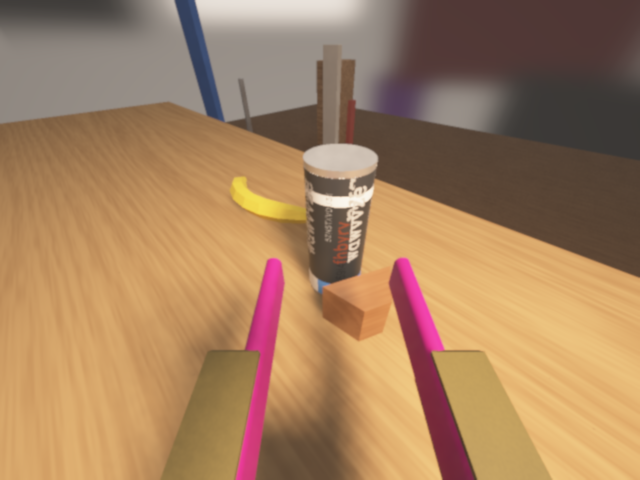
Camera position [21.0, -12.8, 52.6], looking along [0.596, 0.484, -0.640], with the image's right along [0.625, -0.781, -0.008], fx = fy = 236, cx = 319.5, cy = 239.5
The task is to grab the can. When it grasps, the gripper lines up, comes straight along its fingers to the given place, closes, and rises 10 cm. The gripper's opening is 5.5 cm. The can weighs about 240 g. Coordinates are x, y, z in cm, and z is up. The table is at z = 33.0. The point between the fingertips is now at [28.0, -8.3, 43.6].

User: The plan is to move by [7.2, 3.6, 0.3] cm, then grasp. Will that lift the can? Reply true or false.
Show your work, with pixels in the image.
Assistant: Open fingertips: [317, 193] and [389, 192]
Their height above the table: 10.8 cm
Way in: a finger hits the can at [316, 192].
Answer: false

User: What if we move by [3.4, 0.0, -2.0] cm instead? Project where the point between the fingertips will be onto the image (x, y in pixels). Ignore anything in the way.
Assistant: [365, 262]

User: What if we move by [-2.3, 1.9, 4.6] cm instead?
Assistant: [263, 201]
